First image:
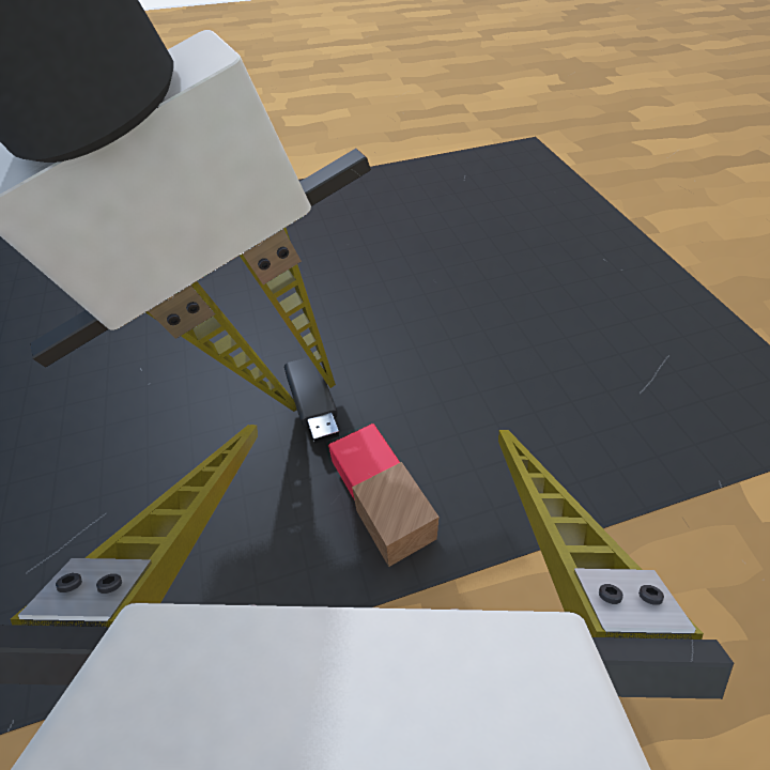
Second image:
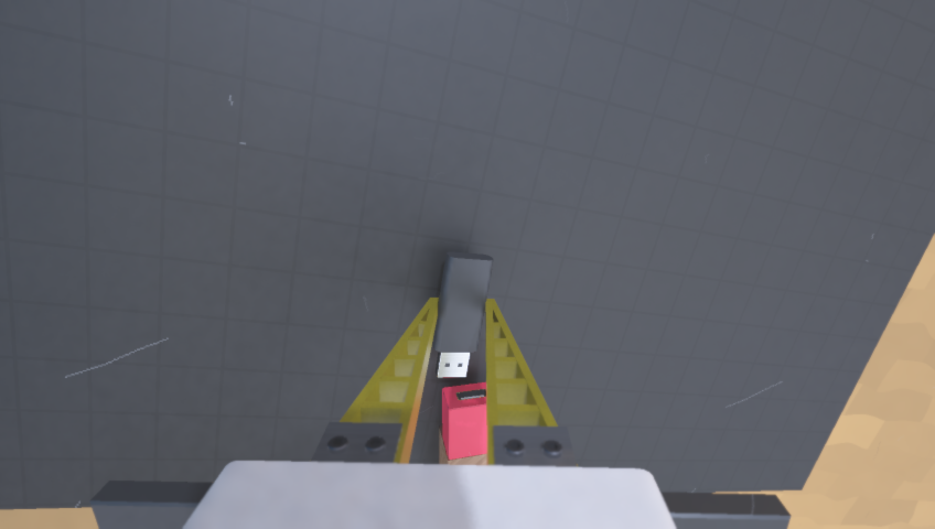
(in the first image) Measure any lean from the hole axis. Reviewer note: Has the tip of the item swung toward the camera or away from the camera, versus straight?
The tip has swung 3° toward the camera.
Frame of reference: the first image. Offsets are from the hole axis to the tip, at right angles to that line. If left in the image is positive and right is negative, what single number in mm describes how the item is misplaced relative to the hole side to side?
+8.9 mm
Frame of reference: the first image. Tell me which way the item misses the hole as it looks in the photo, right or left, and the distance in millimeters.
Left, 8.9 millimeters
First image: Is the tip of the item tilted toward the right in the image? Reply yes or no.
no
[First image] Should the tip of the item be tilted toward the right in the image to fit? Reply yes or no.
yes
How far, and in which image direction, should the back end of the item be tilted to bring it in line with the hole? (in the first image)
9° to the left
